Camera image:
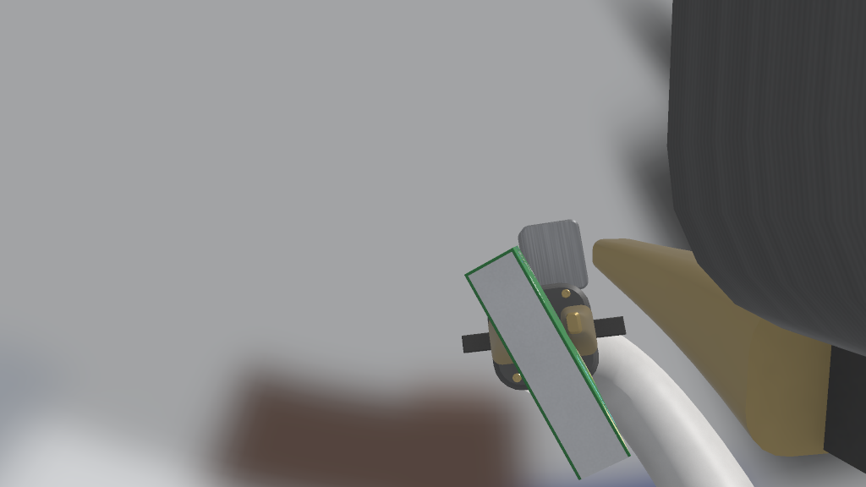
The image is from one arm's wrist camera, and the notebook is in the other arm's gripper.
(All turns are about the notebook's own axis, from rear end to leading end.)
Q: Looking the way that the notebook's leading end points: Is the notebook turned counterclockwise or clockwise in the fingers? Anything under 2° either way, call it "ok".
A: Clockwise
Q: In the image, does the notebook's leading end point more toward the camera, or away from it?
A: Toward
